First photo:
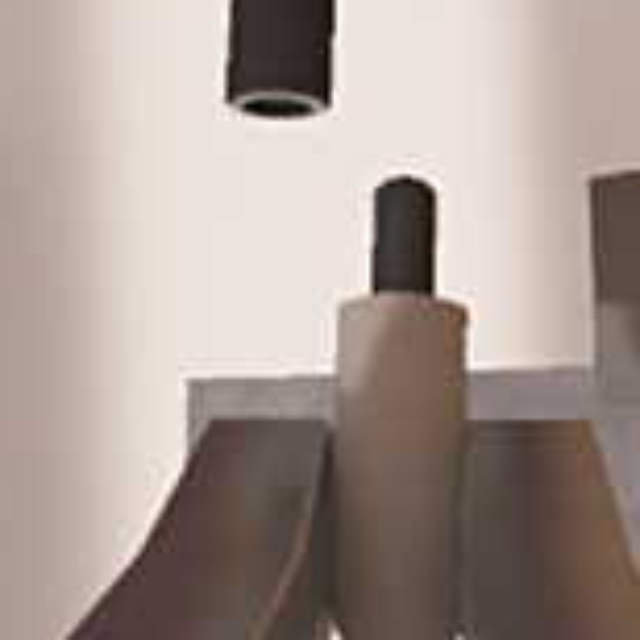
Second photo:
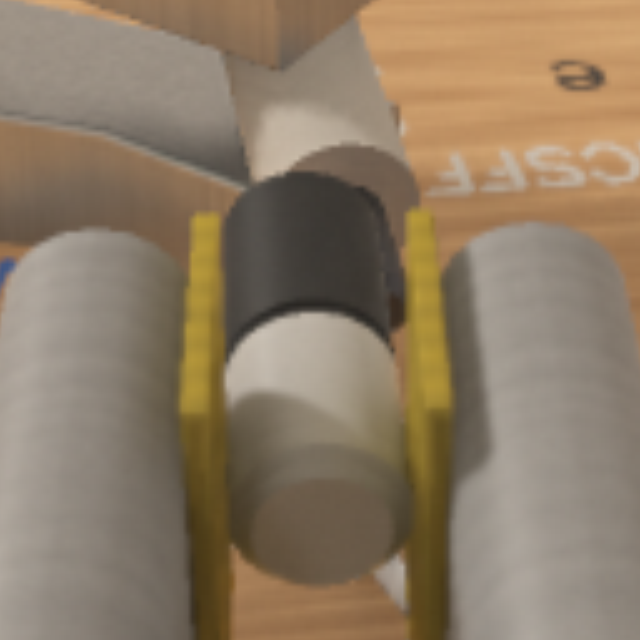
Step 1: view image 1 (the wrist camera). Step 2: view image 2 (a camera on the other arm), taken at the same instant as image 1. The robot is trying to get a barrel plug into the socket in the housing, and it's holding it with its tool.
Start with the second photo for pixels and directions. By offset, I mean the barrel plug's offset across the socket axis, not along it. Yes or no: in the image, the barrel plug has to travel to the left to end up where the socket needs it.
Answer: Yes

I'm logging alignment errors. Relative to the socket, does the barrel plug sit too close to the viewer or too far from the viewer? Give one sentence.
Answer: It sits too far from the viewer.

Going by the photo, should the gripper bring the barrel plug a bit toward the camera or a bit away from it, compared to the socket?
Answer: A bit toward the camera, 11 mm.

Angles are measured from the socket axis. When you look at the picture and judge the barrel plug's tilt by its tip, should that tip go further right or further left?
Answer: The tip should go further left.

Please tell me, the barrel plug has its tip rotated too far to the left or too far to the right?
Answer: Too far to the right.
